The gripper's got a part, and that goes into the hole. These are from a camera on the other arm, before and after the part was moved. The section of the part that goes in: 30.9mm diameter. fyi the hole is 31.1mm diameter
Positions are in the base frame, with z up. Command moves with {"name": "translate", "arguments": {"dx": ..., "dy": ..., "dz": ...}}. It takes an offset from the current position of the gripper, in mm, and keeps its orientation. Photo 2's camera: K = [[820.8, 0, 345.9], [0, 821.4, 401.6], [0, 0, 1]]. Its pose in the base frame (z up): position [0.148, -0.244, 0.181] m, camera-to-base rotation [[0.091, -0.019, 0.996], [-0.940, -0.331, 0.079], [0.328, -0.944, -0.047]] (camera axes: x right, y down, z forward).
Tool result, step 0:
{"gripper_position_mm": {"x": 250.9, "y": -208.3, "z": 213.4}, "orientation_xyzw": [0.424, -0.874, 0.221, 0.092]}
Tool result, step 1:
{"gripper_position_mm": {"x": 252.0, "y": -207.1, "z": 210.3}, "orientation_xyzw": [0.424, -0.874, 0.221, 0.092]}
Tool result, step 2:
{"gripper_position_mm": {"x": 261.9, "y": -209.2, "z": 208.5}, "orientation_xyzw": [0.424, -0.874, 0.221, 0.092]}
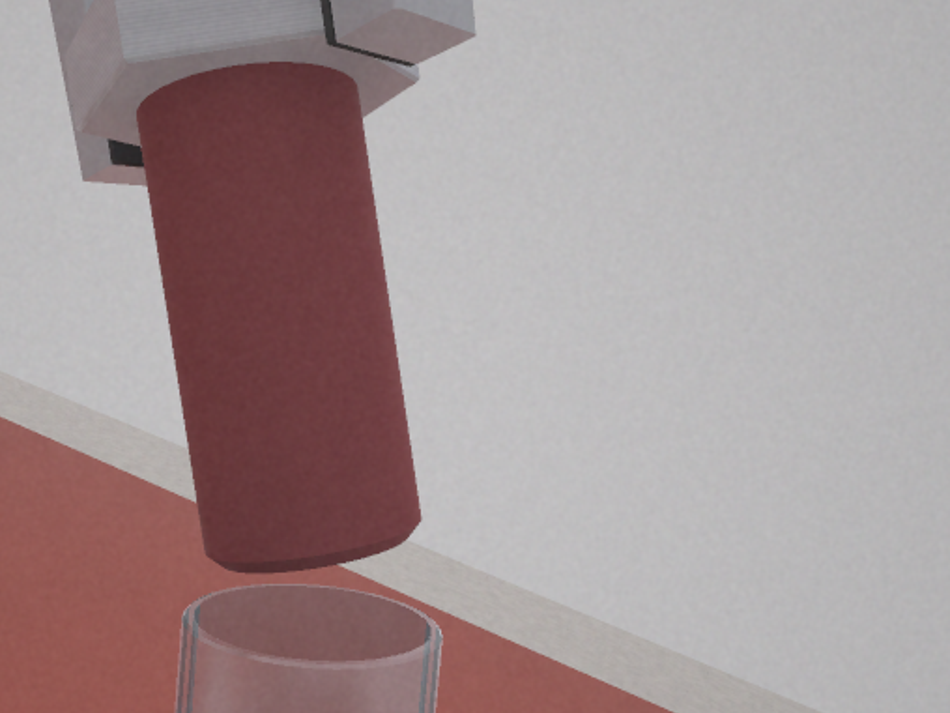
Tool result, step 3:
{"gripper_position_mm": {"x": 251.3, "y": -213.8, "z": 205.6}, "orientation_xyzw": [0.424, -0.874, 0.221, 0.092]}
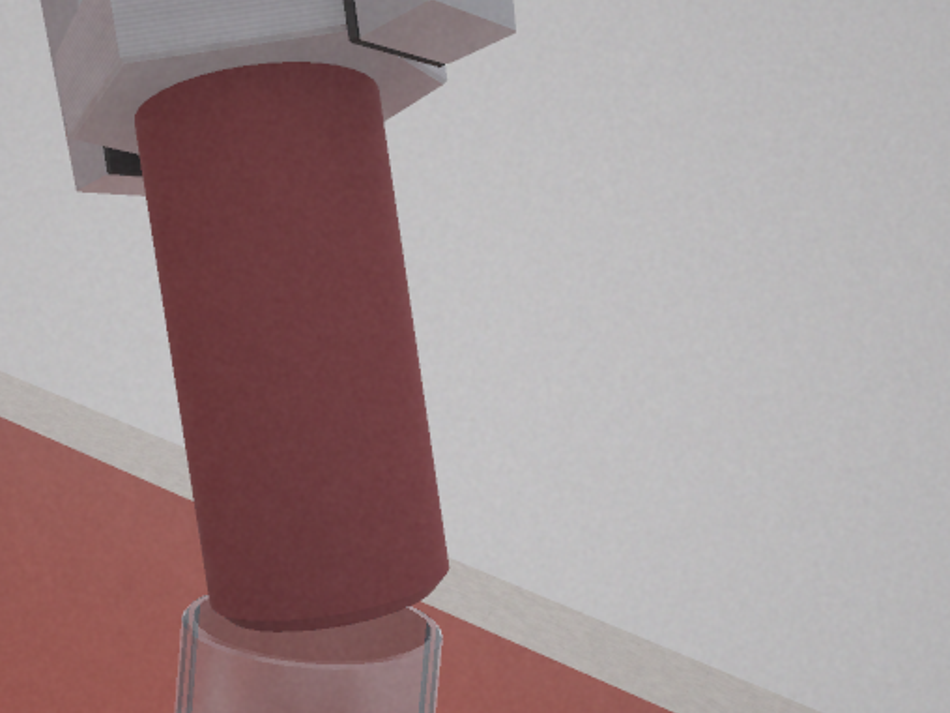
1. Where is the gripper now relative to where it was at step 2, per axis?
{"x": -10.6, "y": -4.6, "z": -2.9}
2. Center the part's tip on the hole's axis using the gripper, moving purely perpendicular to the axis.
{"name": "translate", "arguments": {"dx": 2.1, "dy": 2.4, "dz": -0.6}}
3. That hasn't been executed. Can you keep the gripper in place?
{"name": "translate", "arguments": {"dx": 0.0, "dy": 0.0, "dz": 0.0}}
